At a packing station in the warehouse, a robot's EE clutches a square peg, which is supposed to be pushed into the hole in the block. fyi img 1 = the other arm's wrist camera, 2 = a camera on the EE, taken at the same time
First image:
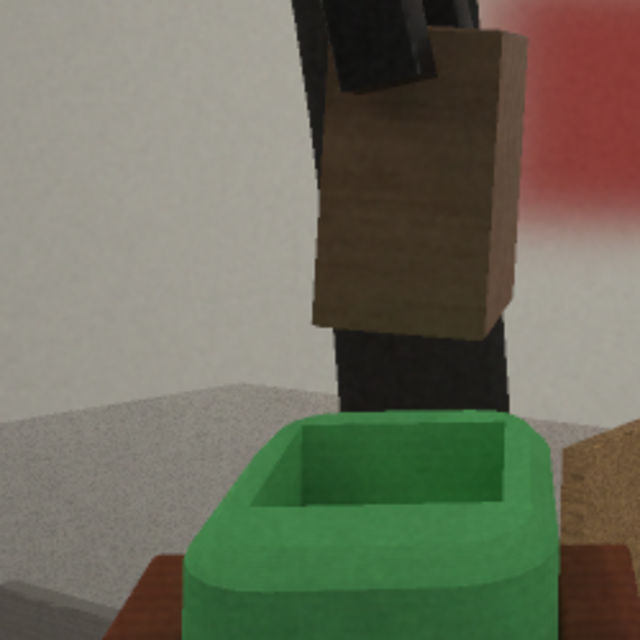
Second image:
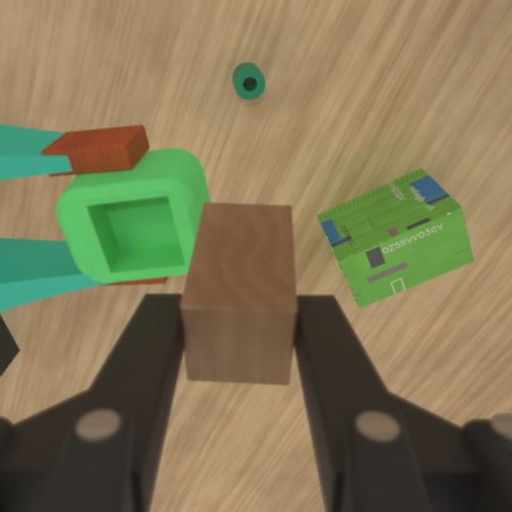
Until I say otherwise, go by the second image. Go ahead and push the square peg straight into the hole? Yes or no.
No. Swing the square peg's rear end 4° nearer to the camera, pivoting on its tip. Twist it 9° anticlockwise, as seen from its rear end. Move the square peg 26.9 mm to the left and 11.3 mm further from the camera. Then push it straight in.
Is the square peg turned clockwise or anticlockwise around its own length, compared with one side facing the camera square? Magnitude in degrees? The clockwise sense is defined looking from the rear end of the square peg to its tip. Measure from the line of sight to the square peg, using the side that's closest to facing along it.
Anticlockwise, 3°
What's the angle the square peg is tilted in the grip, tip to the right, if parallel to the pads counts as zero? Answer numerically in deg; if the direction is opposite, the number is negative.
3
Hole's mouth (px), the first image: [391, 459]
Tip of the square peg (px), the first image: [419, 313]
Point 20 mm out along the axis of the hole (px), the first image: [394, 246]
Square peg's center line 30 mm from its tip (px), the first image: [434, 71]
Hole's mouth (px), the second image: [137, 236]
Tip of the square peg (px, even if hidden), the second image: [247, 238]
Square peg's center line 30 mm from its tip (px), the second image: [239, 328]
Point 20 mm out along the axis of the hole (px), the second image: [119, 282]
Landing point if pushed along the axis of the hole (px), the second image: [247, 223]
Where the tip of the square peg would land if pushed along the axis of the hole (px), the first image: [418, 374]
